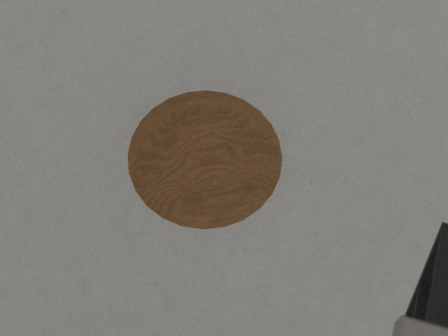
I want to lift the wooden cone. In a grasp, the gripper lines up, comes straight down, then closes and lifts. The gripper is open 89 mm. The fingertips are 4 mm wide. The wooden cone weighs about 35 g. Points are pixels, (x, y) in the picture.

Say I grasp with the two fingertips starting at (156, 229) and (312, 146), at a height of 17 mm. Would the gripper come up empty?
Yes.
